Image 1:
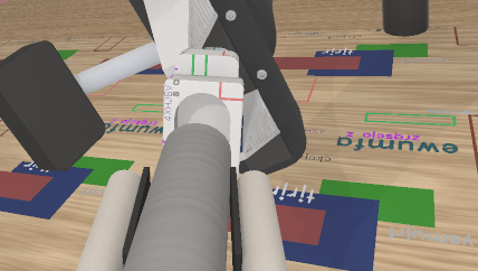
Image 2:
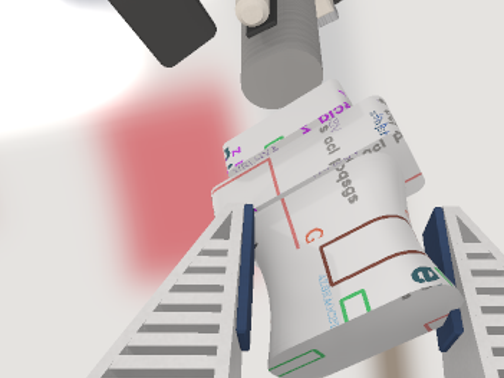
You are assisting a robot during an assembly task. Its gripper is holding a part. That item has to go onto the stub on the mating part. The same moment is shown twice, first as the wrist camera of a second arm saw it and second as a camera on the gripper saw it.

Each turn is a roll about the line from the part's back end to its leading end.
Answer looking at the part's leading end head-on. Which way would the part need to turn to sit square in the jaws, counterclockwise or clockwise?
Counterclockwise

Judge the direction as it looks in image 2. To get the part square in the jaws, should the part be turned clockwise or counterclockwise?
Clockwise
